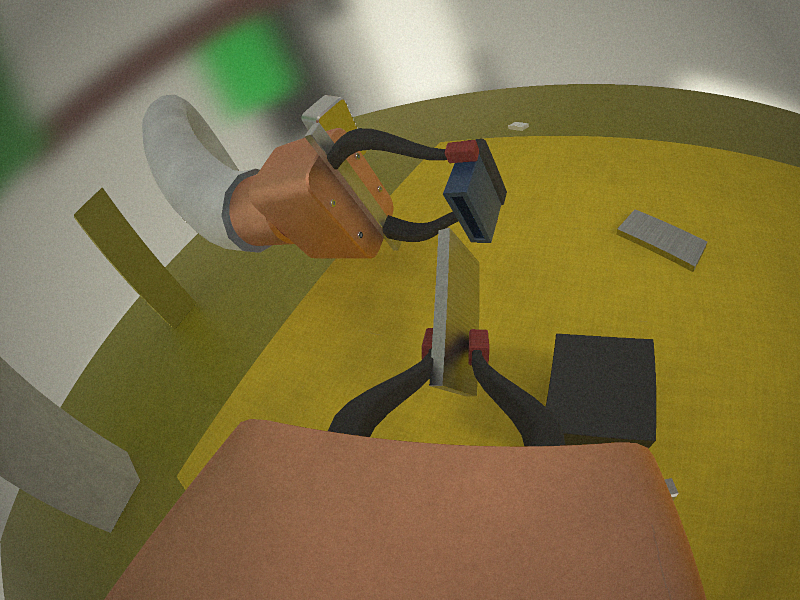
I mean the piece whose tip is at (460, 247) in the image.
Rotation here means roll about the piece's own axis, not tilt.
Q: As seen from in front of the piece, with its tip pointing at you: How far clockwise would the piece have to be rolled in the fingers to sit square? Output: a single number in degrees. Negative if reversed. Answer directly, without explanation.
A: -24

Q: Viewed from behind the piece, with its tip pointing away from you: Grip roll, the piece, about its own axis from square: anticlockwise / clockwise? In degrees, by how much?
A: anticlockwise, 24°

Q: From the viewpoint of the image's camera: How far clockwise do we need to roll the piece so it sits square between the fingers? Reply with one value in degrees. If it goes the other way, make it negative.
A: 24
